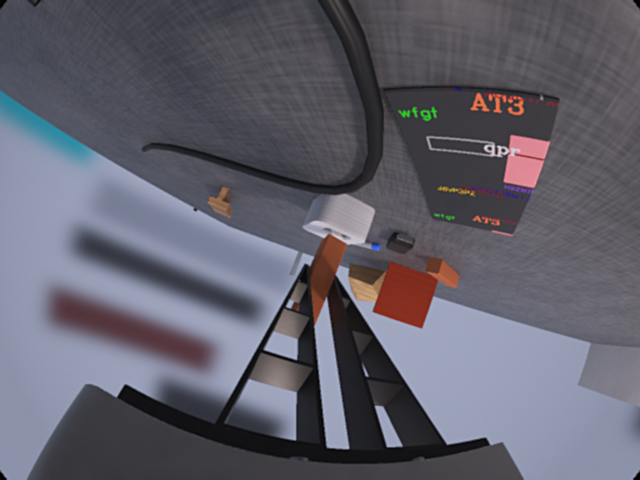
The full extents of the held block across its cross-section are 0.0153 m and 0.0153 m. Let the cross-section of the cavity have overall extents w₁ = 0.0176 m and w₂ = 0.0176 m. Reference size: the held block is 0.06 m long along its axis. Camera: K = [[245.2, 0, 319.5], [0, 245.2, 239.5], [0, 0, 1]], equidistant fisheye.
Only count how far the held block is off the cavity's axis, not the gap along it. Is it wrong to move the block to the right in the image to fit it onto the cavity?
Yes
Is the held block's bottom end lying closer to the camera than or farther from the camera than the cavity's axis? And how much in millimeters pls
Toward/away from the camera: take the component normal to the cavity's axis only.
Can't tell exactly from this view: probably between 16 mm closer and 0 mm. A closer look or another angle would help.
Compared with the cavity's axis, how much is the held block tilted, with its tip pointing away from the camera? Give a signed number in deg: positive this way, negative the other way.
+19
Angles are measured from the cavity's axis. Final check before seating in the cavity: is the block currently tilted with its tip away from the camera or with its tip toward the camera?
It is tilted with its tip 19° away from the camera.
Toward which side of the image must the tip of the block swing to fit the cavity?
Left
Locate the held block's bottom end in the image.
x=334, y=242
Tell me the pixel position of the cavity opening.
x=335, y=234
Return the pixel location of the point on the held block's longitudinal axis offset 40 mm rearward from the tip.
x=312, y=293
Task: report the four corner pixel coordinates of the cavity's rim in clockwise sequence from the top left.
x=321, y=230, x=328, y=228, x=350, y=238, x=341, y=239
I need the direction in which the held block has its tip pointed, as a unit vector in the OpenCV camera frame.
[0.37, -0.80, 0.47]
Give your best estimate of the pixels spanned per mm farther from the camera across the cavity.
0.3
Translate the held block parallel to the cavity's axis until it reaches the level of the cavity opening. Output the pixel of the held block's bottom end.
x=337, y=233
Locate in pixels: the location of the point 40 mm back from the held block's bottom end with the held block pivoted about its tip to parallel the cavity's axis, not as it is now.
x=313, y=296
